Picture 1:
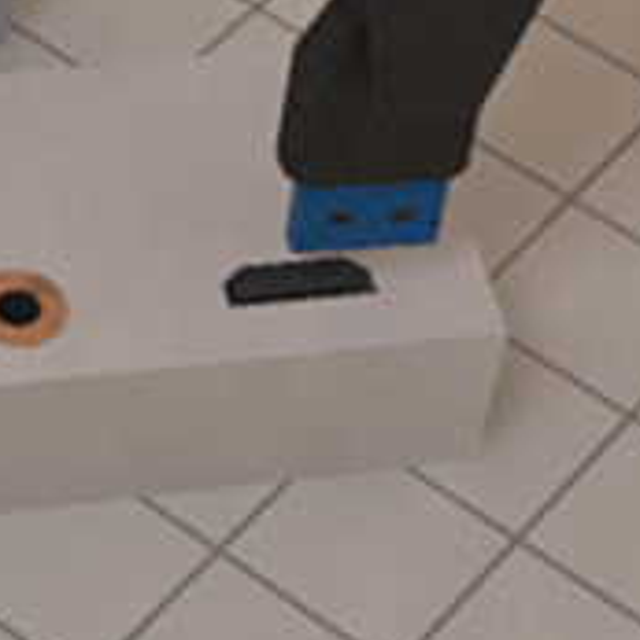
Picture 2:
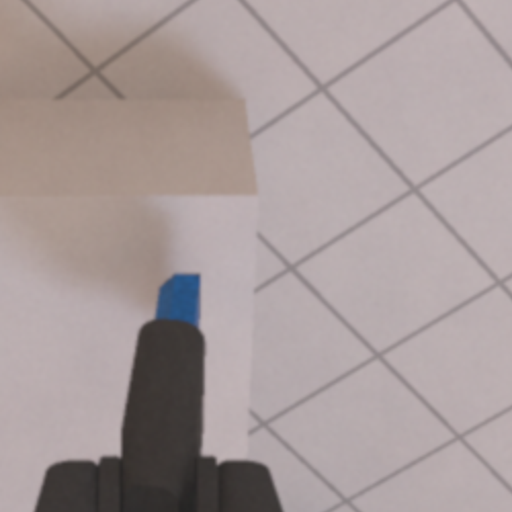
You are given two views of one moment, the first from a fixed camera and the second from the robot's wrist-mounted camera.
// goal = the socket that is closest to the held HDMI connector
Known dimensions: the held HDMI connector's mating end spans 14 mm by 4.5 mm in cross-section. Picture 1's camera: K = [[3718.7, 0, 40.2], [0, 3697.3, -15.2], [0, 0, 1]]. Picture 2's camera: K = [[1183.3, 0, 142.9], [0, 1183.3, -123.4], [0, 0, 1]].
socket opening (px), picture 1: (297, 280)
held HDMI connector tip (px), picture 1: (357, 235)
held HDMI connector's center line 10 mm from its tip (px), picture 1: (373, 153)
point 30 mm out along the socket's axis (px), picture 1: (342, 59)
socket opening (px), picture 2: (179, 321)
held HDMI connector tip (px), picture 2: (179, 322)
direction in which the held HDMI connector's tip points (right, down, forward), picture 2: [0.12, -0.36, 0.93]
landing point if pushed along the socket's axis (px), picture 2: (178, 287)
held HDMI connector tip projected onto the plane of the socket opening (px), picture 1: (349, 274)
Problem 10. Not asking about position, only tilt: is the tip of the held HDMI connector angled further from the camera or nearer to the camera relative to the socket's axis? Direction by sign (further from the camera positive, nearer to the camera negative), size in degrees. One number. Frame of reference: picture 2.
2.1
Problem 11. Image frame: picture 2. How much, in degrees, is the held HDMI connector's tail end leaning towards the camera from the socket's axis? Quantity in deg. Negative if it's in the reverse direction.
2.1
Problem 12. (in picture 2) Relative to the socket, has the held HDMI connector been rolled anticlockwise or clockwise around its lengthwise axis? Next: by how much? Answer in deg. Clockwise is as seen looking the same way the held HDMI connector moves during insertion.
0.1 deg clockwise
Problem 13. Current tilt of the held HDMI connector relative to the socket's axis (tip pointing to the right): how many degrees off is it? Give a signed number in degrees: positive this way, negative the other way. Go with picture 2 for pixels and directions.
6.9
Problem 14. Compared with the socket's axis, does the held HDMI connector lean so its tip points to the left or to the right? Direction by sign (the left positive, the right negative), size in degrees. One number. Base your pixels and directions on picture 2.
-6.9
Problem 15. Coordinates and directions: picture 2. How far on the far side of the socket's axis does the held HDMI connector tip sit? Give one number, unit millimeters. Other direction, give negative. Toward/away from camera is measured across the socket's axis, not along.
-5
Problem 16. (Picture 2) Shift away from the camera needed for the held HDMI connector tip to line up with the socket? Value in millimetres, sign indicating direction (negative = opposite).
5
